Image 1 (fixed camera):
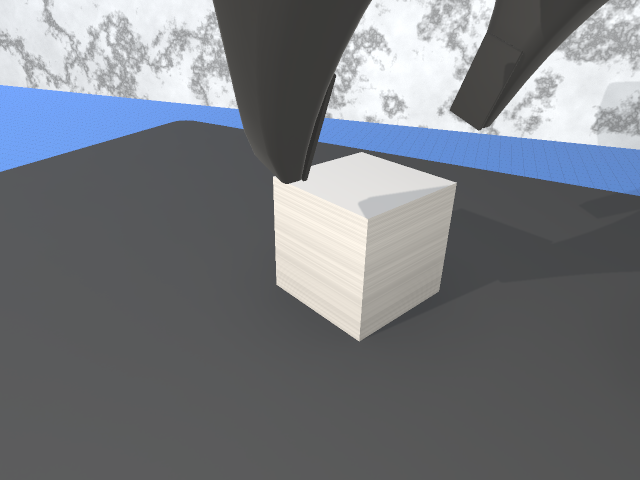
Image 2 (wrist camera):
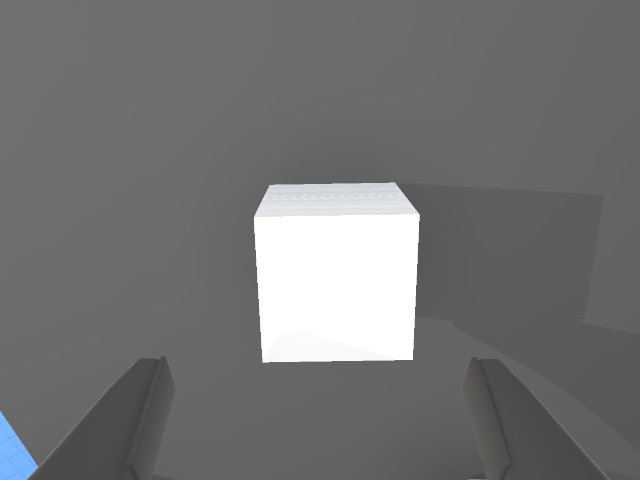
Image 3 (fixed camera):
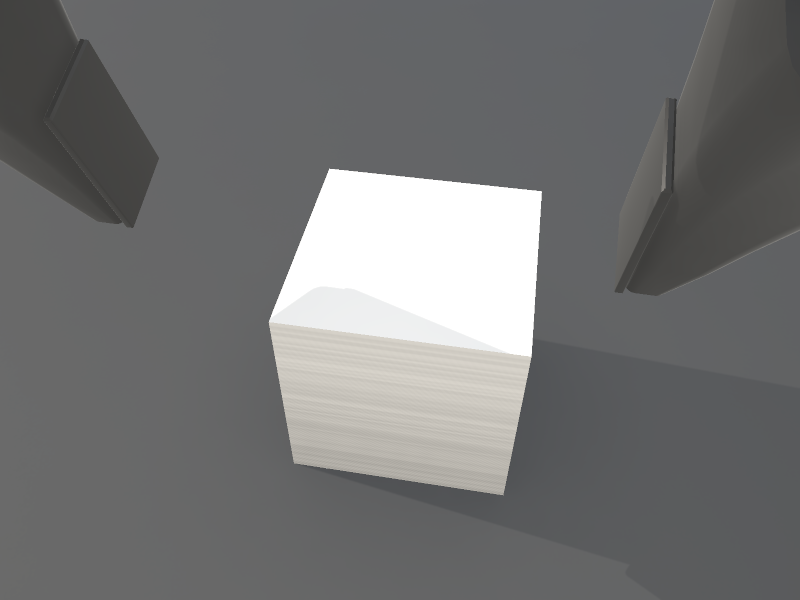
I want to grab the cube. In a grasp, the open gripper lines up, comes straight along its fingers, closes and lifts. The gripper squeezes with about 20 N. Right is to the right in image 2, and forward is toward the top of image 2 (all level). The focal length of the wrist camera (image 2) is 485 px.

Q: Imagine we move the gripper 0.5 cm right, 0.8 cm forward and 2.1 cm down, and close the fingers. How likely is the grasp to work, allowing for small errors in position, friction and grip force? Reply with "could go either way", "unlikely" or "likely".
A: could go either way
